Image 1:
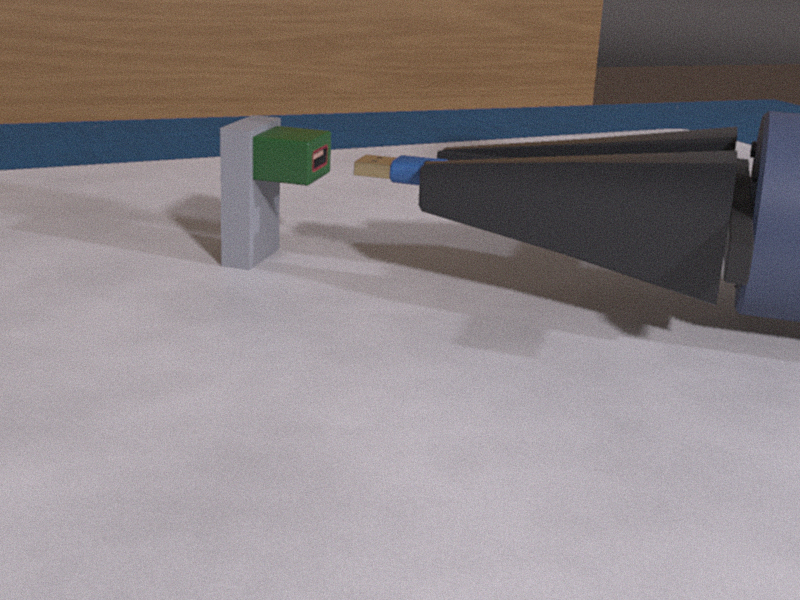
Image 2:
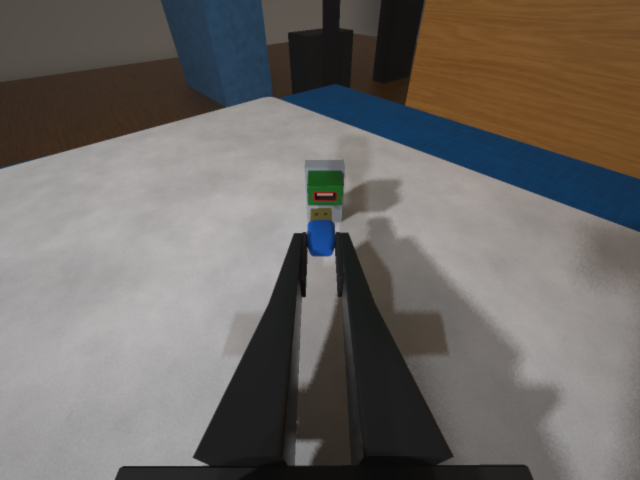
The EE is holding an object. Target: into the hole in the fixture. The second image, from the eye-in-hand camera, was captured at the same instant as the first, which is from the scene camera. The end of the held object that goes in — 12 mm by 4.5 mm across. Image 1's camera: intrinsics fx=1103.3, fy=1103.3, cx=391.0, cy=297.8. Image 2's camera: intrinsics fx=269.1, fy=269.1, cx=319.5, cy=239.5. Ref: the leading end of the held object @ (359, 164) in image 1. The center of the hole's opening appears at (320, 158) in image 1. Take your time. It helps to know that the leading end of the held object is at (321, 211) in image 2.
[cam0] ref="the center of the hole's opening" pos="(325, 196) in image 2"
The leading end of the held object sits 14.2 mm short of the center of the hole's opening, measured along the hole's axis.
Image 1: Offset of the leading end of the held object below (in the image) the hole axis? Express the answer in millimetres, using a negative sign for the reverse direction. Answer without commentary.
1
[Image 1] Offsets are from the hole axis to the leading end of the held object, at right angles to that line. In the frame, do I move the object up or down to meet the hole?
up
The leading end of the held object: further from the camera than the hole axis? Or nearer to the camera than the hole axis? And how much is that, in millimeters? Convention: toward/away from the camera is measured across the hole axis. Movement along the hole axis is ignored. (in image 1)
2 mm nearer
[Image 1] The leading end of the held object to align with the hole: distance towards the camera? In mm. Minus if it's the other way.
-2
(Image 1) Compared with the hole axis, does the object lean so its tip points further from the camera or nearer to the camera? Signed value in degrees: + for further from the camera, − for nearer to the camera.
0.0
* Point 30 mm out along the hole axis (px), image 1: (409, 167)
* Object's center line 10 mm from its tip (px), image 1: (389, 167)
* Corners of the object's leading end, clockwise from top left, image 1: (353, 161), (365, 153), (365, 167), (353, 175)
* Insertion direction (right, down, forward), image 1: [-0.96, -0.13, 0.25]
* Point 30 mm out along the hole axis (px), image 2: (325, 229)
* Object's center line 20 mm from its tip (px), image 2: (321, 234)
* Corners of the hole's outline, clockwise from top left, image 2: (314, 193), (335, 192), (335, 199), (314, 200)
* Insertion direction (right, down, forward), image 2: [0.00, -0.70, 0.72]
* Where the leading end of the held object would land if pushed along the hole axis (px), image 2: (320, 196)
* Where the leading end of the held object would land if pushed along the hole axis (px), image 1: (317, 160)
